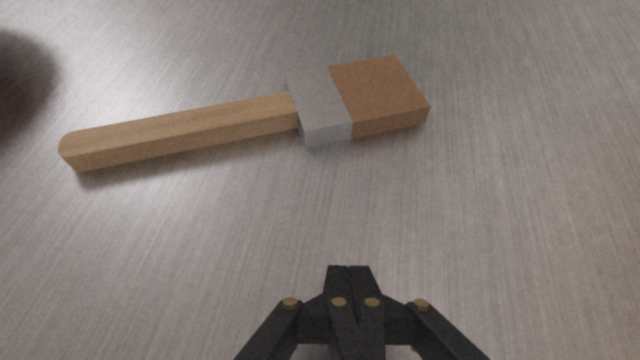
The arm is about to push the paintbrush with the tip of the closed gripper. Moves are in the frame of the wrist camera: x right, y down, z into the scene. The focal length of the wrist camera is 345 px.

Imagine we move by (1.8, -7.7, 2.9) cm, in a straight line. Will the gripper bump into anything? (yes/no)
no

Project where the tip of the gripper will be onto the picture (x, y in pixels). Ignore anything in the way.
(380, 100)

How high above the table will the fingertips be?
2.8 cm
